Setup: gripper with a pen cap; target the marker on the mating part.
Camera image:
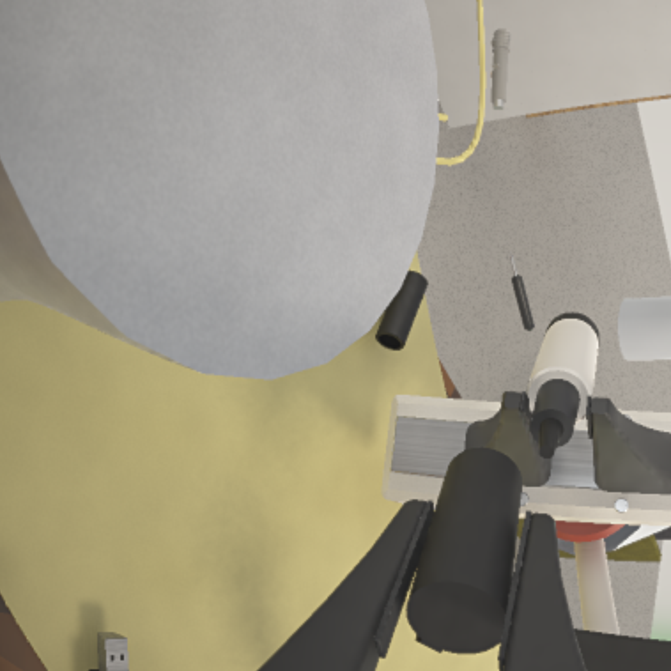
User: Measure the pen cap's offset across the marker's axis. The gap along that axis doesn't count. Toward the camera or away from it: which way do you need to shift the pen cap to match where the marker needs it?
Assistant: Toward

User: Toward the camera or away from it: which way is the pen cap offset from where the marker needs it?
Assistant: Away

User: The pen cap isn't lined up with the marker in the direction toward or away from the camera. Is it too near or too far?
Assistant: Too far

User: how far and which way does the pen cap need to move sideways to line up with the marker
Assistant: 9 mm right

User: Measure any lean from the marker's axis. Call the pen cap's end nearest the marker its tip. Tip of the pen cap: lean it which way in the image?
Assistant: Right

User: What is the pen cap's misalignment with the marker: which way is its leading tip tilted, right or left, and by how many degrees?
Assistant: Left, 4 degrees

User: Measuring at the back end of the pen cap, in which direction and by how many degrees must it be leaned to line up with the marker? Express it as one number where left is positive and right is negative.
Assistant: +4°
